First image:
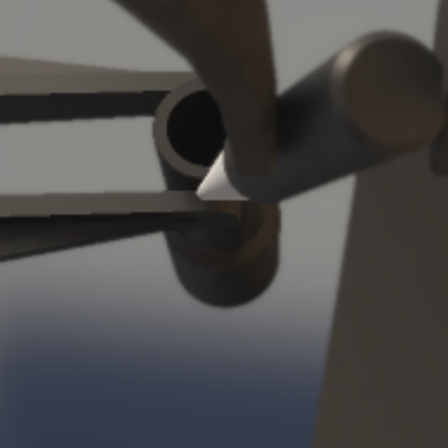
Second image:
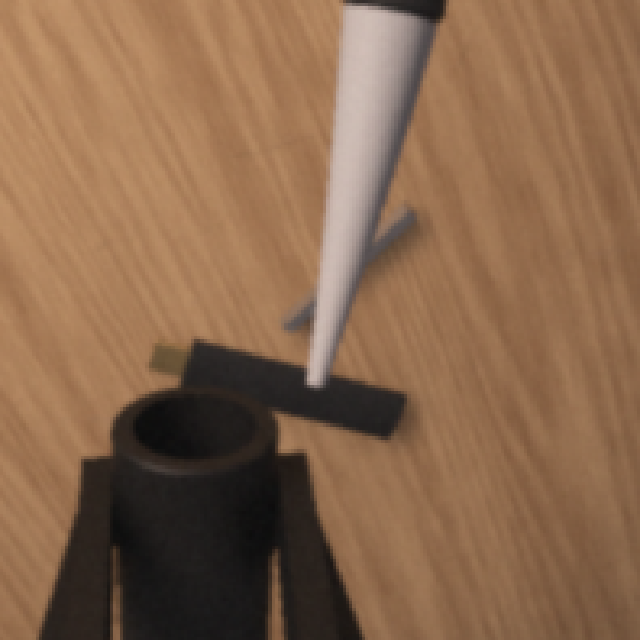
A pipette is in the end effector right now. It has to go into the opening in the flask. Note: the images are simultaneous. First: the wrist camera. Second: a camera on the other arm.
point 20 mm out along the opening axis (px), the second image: [193, 273]
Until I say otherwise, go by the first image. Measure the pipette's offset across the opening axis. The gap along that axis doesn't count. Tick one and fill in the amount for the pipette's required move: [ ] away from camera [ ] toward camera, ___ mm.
Away from camera, 14.3 mm
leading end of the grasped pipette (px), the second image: [316, 384]
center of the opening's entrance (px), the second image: [194, 425]
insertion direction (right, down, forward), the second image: [0.07, 0.91, 0.42]
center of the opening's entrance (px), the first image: [208, 127]
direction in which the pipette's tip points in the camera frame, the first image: [-0.32, 0.13, 0.94]
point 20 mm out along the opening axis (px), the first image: [202, 80]
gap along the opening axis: 0.0053 m
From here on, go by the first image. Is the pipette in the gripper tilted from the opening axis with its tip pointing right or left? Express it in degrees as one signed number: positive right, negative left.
-12
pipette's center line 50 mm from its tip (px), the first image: [276, 153]
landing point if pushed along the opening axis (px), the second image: [314, 422]
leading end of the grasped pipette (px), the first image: [203, 193]
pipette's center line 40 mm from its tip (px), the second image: [385, 49]
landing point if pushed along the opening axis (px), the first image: [205, 203]
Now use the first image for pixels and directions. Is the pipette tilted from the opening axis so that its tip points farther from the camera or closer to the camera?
farther
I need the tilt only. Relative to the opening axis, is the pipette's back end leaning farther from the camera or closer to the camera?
closer
